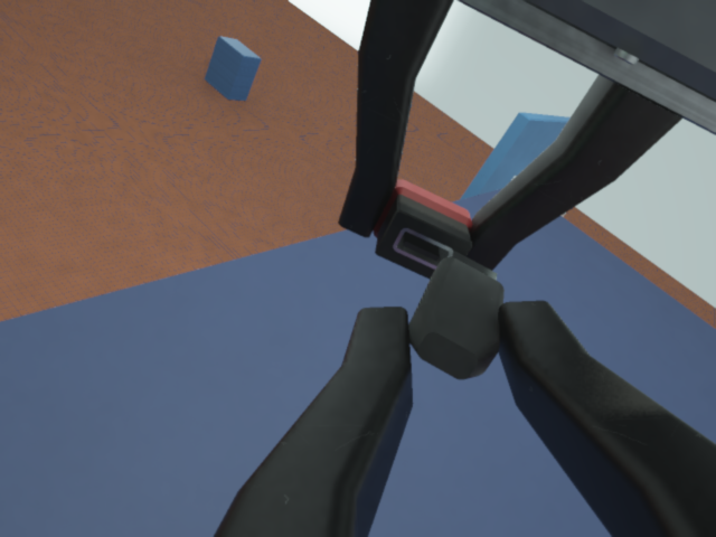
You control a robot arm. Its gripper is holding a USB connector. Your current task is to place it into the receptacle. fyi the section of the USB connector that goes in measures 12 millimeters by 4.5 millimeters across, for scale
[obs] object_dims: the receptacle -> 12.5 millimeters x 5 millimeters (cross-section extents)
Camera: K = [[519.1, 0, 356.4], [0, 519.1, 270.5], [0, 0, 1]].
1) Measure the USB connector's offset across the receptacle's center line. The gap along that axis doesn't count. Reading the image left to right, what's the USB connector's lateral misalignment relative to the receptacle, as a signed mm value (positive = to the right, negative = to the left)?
+11 mm

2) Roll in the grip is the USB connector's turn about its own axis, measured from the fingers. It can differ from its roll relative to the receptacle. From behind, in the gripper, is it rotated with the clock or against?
with

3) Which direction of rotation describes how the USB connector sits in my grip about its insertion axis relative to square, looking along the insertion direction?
Clockwise

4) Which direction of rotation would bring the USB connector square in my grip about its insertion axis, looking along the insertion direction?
Counterclockwise

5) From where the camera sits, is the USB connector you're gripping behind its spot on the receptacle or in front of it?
Behind

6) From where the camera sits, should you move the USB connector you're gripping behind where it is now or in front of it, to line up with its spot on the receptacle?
In front

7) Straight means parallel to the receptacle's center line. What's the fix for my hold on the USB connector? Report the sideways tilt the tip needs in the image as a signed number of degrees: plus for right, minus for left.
-10°

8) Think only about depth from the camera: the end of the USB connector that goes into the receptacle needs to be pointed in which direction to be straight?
Toward the camera

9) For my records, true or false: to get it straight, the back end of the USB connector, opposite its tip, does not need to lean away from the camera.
False

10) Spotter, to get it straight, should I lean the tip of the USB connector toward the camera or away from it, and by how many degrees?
Toward the camera, 8°
